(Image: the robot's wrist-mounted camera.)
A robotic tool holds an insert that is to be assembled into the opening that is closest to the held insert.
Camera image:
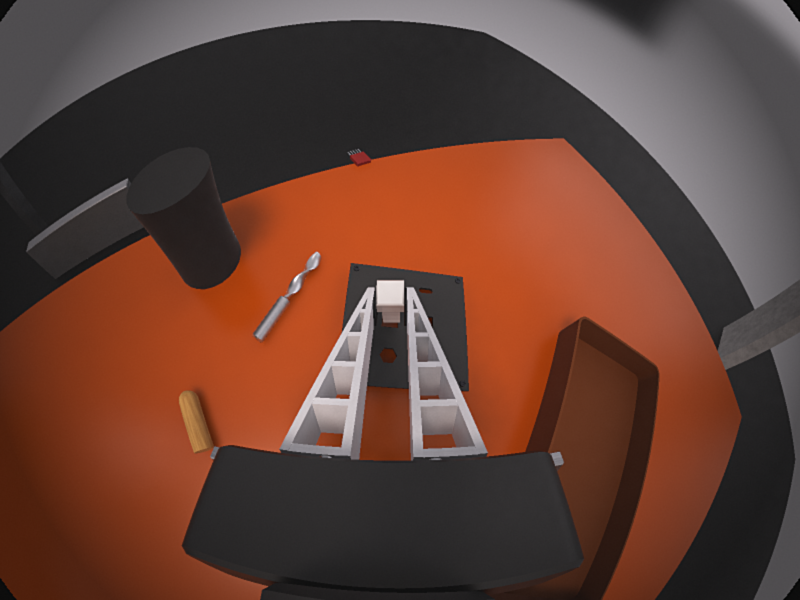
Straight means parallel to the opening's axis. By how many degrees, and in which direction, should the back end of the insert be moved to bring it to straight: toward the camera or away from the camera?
6°, away from the camera
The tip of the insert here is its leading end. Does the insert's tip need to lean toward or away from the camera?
It needs to lean toward the camera.
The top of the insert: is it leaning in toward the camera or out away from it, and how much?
In toward the camera, 6 degrees
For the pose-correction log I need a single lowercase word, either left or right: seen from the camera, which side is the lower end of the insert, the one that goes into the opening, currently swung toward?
right
